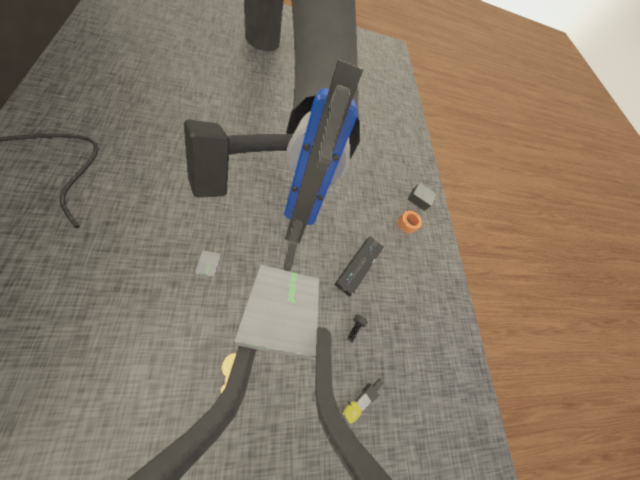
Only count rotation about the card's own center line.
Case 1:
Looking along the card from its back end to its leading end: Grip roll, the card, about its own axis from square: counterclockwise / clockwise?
Clockwise
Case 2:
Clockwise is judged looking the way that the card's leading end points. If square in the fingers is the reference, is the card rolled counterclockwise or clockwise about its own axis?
Clockwise
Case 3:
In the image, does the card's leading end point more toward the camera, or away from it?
Away
